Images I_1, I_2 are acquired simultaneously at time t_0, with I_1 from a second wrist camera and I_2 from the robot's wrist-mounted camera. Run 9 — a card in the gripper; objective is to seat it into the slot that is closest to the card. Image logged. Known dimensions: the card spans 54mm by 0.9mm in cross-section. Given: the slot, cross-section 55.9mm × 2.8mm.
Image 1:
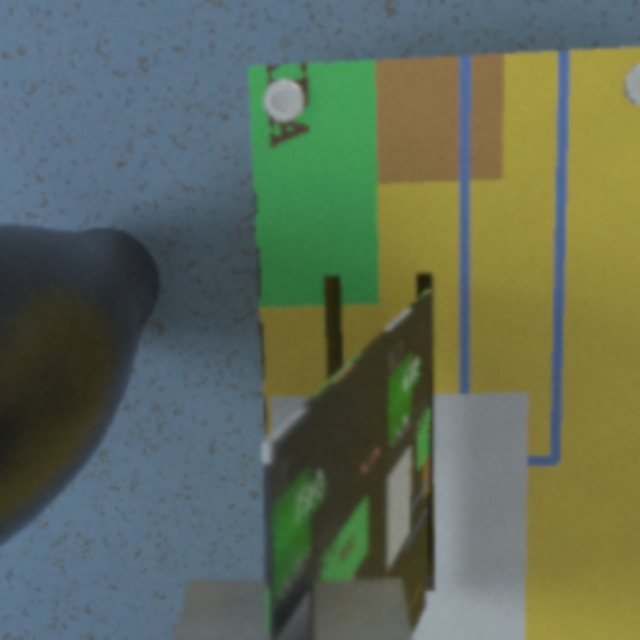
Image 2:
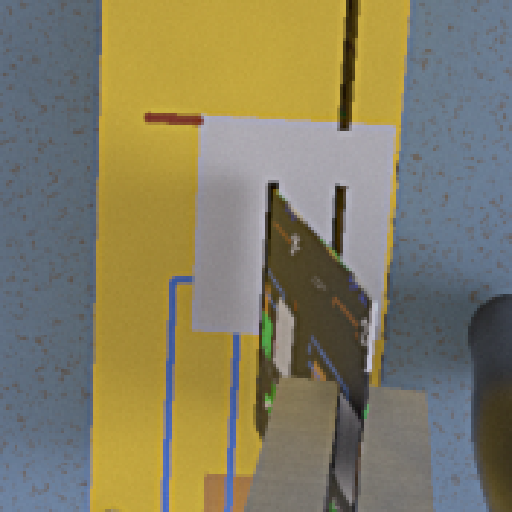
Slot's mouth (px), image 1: [425, 437]
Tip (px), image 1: [426, 453]
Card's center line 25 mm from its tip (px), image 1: [394, 503]
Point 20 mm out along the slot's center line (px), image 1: [426, 473]
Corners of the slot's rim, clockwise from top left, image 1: [415, 272], [433, 272], [435, 591], [419, 591]
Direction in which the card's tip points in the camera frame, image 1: [0.31, -0.29, 0.91]
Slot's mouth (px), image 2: [266, 302]
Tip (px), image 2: [265, 310]
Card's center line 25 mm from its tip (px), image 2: [286, 345]
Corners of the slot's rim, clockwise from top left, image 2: [267, 181], [279, 182], [266, 419], [254, 418]
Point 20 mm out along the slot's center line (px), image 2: [264, 329]
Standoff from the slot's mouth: 7.6 mm
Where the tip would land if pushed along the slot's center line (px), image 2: [266, 300]
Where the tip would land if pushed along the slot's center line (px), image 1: [426, 440]
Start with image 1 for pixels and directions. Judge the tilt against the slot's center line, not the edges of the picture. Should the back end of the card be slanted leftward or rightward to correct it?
It should be slanted rightward.
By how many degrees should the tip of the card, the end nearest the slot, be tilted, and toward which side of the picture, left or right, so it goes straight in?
11° to the left
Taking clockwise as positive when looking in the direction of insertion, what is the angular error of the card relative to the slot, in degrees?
2°
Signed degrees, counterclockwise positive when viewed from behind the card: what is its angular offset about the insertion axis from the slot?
-2
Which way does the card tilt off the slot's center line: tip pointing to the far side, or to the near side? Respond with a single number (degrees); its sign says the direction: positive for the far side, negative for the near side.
0
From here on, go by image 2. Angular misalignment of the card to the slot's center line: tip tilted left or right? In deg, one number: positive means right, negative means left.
-11
